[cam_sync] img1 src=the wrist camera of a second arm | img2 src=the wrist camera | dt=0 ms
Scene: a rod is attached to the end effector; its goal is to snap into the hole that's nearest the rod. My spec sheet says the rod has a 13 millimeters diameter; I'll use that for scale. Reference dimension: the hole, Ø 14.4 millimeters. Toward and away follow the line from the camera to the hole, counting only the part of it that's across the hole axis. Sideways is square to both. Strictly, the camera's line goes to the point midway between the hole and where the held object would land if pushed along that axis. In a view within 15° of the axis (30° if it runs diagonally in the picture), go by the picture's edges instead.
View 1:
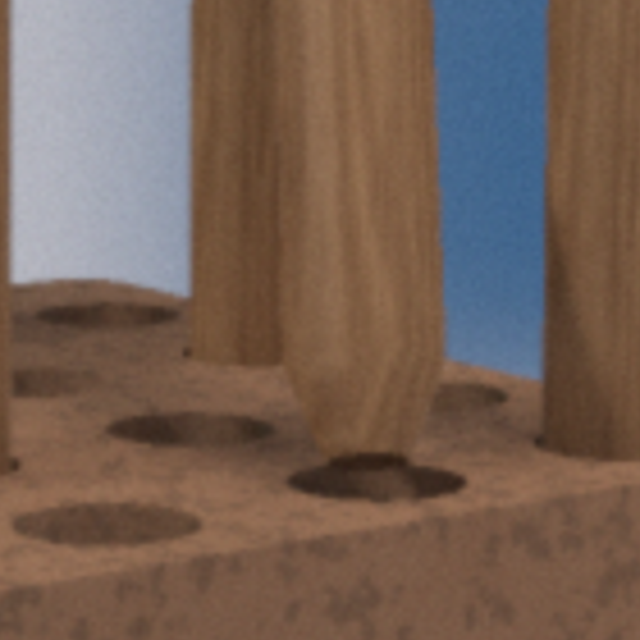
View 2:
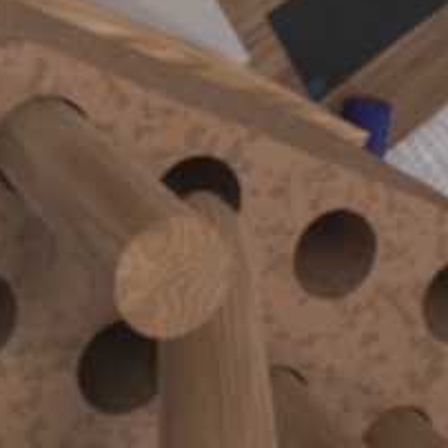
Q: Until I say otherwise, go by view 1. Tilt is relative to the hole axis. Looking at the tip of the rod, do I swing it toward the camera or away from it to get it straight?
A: Away

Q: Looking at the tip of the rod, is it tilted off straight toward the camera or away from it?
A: Toward

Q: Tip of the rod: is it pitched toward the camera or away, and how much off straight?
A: Toward, 24.6°

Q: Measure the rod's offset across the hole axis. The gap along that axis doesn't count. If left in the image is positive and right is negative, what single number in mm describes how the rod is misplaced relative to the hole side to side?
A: +0.7 mm

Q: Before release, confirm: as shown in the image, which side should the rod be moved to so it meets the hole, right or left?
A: Right

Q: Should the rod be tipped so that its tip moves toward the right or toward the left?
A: Its tip should move toward the left.

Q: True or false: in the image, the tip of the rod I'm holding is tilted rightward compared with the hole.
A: True

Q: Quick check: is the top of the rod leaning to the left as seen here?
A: Yes.
